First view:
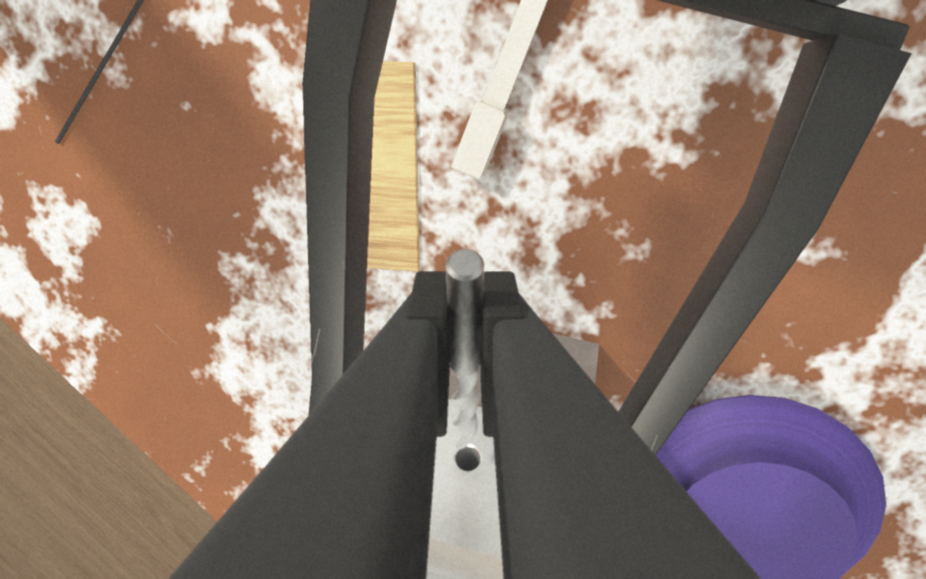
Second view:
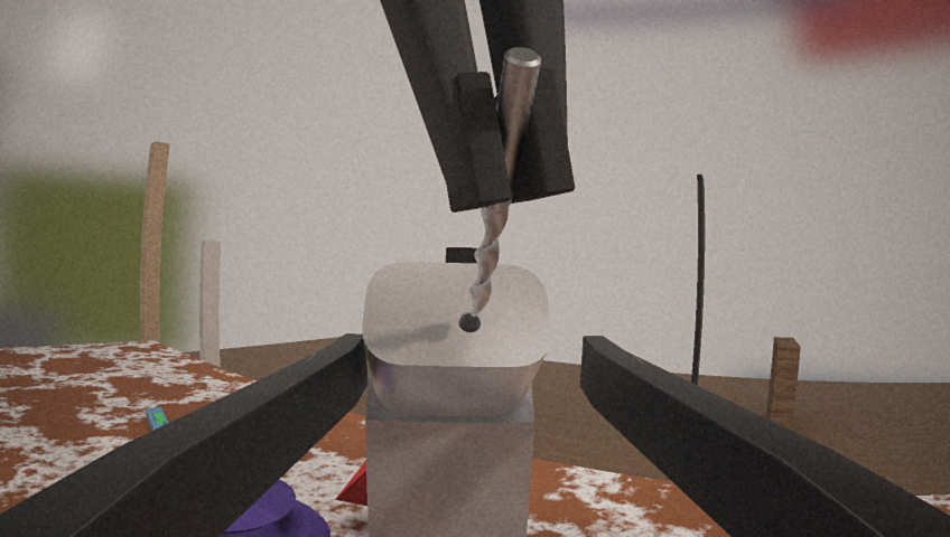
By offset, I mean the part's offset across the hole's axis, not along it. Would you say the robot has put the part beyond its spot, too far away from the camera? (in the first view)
Yes
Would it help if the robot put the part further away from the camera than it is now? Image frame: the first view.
No
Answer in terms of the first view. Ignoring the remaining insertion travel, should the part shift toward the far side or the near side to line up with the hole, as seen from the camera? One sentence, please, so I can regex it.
It should shift toward the near side.
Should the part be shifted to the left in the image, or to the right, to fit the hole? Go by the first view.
It should be shifted to the right.
